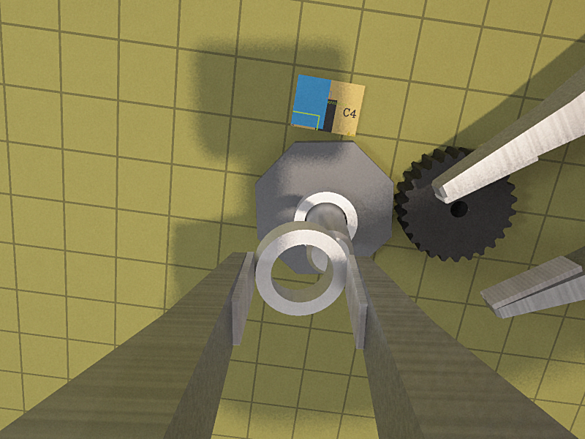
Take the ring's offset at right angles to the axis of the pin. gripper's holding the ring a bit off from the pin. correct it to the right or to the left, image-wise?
to the right
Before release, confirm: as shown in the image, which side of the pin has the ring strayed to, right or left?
Left
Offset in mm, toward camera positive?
6 mm
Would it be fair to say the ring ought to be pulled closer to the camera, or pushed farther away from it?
pushed
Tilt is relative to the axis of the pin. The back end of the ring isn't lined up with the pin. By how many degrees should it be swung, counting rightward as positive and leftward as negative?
-9°
